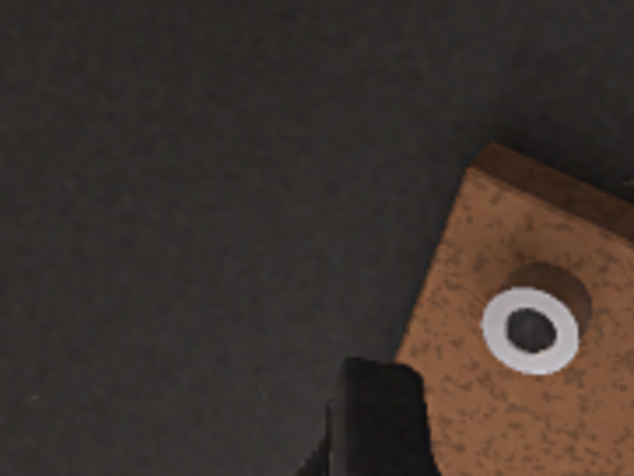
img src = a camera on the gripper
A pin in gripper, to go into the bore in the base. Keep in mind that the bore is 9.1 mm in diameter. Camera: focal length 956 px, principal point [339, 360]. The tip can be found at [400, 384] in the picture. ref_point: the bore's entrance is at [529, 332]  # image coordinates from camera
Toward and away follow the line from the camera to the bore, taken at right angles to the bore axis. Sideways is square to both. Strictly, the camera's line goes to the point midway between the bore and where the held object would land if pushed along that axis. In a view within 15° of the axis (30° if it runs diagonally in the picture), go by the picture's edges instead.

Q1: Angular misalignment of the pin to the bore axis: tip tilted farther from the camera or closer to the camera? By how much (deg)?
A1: Hard to tell from this view: somewhere between 8 degrees closer and 24 degrees farther. I'd look again from closer, or from another side.

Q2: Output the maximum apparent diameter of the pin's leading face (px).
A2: 51 px

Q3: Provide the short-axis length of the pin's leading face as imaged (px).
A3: 40 px

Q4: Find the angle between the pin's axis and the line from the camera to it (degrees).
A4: 38 degrees

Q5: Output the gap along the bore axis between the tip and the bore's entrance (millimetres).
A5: 29.7 mm

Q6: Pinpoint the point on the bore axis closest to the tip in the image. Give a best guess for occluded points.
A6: [474, 426]

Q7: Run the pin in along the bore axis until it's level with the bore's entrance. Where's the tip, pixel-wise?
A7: [464, 296]

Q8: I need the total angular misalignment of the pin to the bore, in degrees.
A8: 4 degrees
